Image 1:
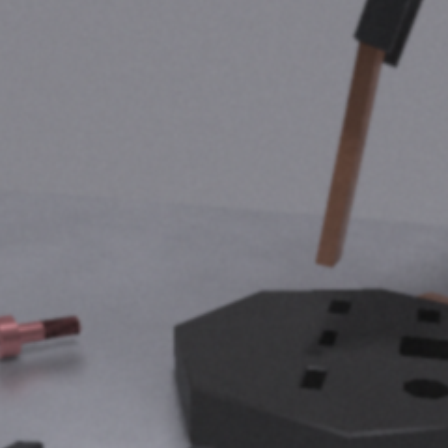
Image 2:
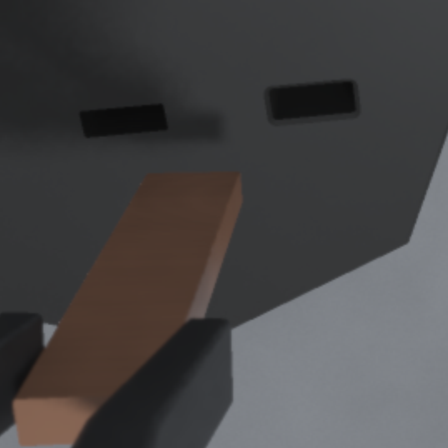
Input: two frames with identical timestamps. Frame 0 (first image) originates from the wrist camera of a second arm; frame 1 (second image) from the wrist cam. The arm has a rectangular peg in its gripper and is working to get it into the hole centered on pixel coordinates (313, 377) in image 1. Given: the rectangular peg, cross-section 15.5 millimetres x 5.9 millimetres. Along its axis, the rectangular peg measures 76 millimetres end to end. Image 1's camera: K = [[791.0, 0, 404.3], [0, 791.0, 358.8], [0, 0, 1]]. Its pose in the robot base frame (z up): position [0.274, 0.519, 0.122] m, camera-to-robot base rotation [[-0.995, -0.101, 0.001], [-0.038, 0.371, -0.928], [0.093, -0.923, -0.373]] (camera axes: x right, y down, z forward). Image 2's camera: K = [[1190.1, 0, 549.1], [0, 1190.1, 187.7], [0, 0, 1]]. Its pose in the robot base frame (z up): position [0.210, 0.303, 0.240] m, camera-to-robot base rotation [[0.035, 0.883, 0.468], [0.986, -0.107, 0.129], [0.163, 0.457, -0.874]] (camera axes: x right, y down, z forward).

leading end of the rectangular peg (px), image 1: (328, 260)
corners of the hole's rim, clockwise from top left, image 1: (307, 366), (327, 368), (320, 388), (299, 386)
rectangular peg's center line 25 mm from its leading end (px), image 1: (344, 184)
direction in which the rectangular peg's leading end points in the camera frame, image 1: [-0.23, 0.91, 0.34]
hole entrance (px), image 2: (312, 102)
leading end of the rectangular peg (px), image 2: (194, 188)
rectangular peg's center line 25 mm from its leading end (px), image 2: (169, 244)
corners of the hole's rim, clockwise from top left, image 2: (267, 90), (352, 82), (356, 114), (272, 122)
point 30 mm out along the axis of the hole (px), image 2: (310, 170)
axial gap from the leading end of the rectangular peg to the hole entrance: 33.0 mm
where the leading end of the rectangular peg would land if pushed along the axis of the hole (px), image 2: (211, 110)
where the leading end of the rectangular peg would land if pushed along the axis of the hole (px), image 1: (323, 354)
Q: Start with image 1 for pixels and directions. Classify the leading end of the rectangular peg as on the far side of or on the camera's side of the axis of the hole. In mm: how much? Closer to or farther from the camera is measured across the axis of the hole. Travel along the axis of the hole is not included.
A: far side, 19.3 mm
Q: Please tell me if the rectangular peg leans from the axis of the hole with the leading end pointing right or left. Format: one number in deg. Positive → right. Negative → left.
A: -8
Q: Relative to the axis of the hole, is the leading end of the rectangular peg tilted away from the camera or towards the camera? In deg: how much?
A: towards, 1°
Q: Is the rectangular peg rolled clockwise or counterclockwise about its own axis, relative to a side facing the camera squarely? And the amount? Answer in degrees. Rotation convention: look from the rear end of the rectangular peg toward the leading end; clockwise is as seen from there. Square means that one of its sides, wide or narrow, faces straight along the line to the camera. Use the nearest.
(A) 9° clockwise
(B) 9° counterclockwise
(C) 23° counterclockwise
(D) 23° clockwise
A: A
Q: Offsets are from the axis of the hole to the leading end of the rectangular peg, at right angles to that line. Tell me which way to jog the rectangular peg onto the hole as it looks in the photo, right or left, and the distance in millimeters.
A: Left, 2.6 millimeters
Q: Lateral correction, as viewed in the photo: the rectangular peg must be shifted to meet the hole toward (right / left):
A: Left
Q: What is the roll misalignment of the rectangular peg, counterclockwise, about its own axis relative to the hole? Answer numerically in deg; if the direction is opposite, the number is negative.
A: -4
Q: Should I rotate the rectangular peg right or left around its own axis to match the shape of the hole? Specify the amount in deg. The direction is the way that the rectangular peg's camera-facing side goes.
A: right, 4°
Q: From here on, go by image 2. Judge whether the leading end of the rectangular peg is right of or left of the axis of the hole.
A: left
